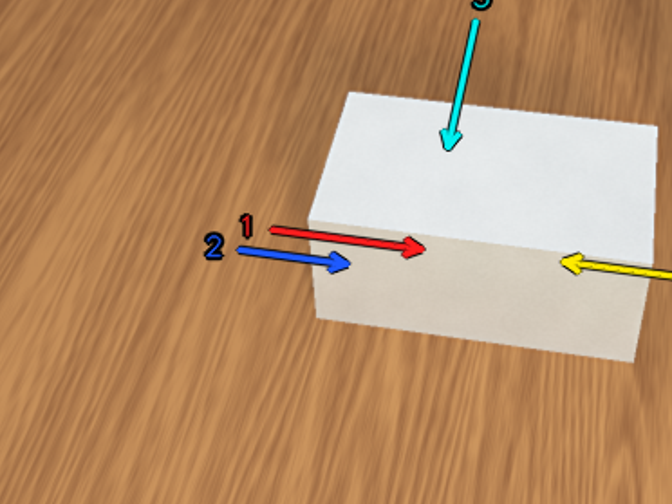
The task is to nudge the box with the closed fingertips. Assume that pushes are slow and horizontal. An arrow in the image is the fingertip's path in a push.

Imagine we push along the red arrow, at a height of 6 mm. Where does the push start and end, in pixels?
From (272, 229) to (420, 249)

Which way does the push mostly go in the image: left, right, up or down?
right

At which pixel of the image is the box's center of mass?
(486, 222)

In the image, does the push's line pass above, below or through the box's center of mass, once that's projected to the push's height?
Through it

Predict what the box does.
It slides along with almost no turn.
